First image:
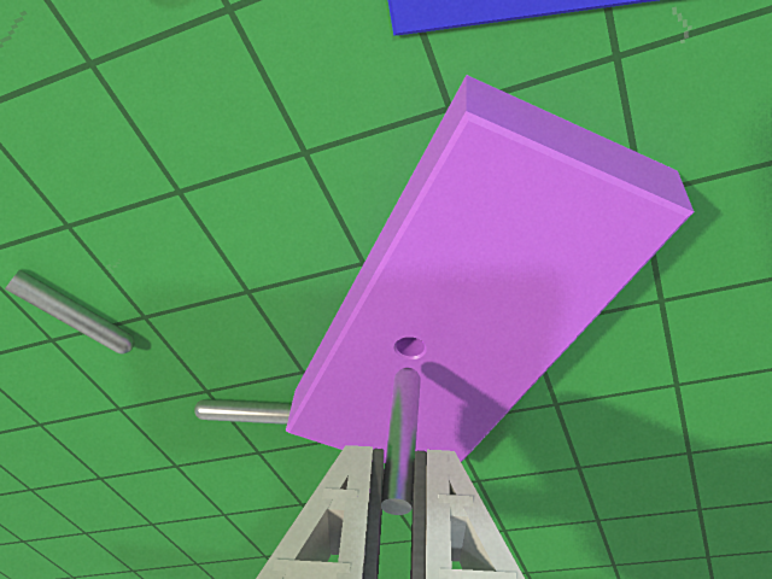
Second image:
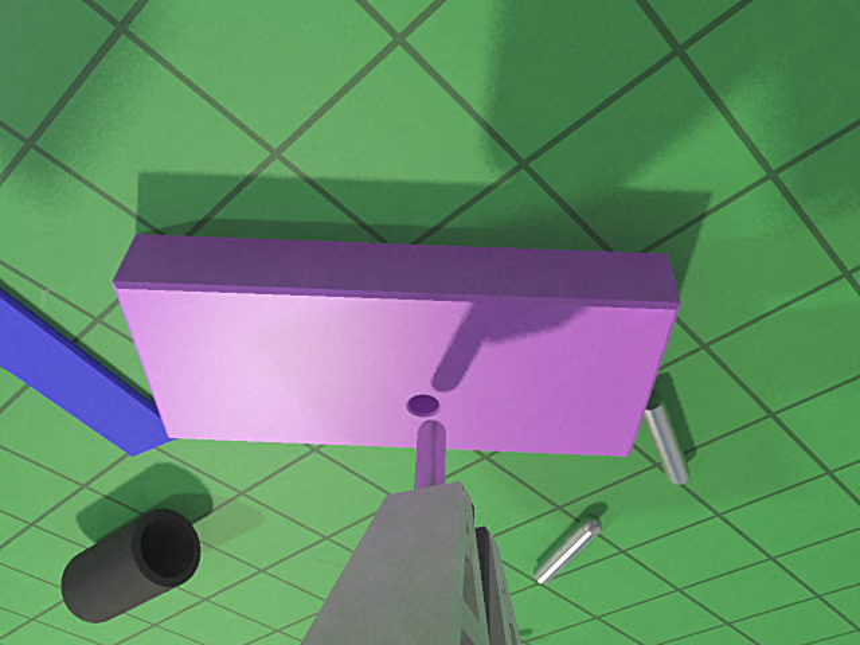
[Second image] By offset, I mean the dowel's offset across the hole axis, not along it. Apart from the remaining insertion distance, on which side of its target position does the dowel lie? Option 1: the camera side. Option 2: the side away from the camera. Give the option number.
1
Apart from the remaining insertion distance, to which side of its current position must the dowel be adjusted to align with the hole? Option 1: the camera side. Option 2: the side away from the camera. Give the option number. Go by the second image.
2
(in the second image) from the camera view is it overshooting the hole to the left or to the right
to the right
